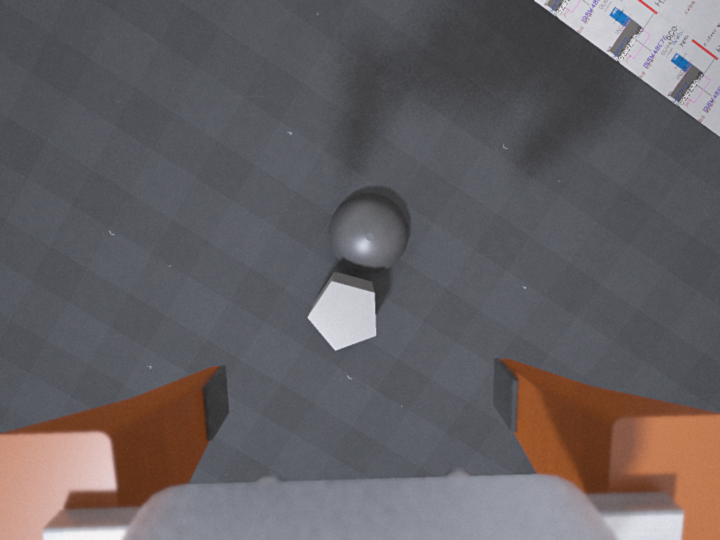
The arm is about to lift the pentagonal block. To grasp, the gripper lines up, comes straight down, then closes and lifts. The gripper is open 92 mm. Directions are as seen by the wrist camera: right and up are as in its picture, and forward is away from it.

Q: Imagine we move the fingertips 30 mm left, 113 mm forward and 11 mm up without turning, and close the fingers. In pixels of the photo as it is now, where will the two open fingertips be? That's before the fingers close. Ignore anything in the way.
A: (235, 320) and (387, 316)

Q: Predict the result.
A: It's held firmly, and lifts cleanly.

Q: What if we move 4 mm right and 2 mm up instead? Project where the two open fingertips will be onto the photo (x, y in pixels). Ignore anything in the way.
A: (239, 382) and (504, 375)

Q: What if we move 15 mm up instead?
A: (227, 344) and (493, 337)

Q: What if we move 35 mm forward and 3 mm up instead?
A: (252, 358) and (468, 352)

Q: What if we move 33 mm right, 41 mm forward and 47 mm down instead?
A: (331, 470) and (539, 464)
